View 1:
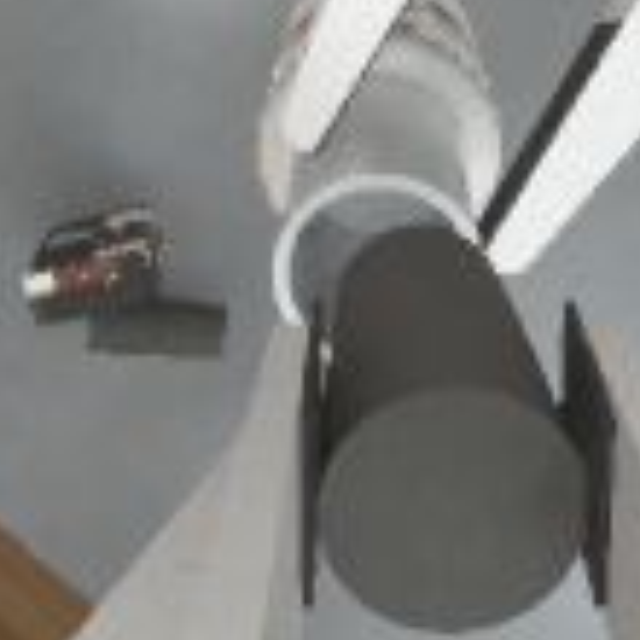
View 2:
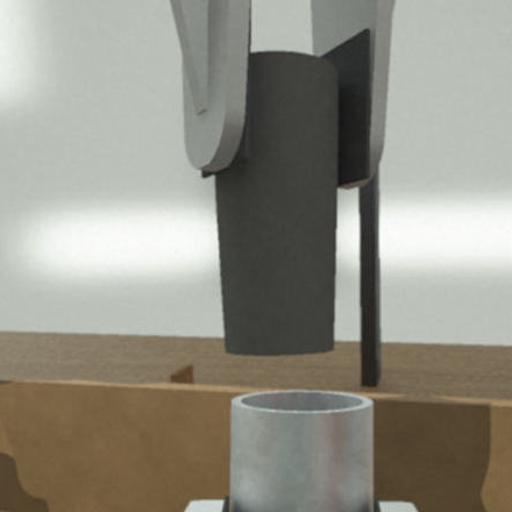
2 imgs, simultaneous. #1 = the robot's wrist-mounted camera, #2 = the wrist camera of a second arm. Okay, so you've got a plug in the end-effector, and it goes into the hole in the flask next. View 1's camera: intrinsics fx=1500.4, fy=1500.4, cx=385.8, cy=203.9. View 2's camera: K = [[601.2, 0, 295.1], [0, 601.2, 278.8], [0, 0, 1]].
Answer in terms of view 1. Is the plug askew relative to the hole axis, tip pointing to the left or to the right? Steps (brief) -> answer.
Tip at (419, 304)
30 mm back along its center line: (439, 428)
If it were straight, that would be at (428, 429)
The difference has a component of 11.9 px to the right
At about 11.69 px/mm, that's 11.9 / 11.69 = 1.0 mm
Its back end leans asin(1.0 / 30) = 2° that way, so its tip points to the left
=> left
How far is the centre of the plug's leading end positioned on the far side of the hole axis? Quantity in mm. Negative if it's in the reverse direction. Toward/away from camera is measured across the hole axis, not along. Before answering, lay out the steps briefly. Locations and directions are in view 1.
View 1: tip at (419, 304), hole at (378, 275)
View 2: tip at (279, 350), hole at (302, 400)
Let g be the gap along the axis, d the offset away from view 1's camera, and s the offset to the right in view 1
s ≈ 4.2 mm
In view 1 it looks 3.0 mm out along the axis: 0.34 g + 0.94 d - 0.04 s = 3.0
In view 2 it looks 8.0 mm out along the axis: 0.99 g + 0.13 d - 0.09 s = 8.0
Solving: g = 8.4 mm, d = 0.3 mm
=> 0.3
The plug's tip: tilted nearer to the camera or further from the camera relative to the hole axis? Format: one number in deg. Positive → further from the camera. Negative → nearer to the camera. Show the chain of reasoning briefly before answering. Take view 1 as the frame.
Tip at (419, 304)
30 mm back along its center line: (439, 428)
If it were straight, that would be at (428, 429)
The difference has a component of 0.5 px nearer to the camera
At about 10.65 px/mm, that's 0.5 / 10.65 = 0.0 mm
Its back end leans asin(0.0 / 30) = 0° that way
=> 0
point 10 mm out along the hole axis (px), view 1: (378, 308)
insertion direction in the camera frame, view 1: [0.00, -0.29, 0.96]
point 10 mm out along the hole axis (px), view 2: (302, 339)
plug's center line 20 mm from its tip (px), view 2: (277, 227)
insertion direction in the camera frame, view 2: [-0.01, 1.00, -0.04]
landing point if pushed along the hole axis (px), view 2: (279, 402)
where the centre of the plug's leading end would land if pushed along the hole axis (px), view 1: (417, 276)
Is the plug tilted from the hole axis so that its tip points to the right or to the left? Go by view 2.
right
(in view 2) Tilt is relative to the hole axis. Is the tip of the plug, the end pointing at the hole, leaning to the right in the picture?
Yes
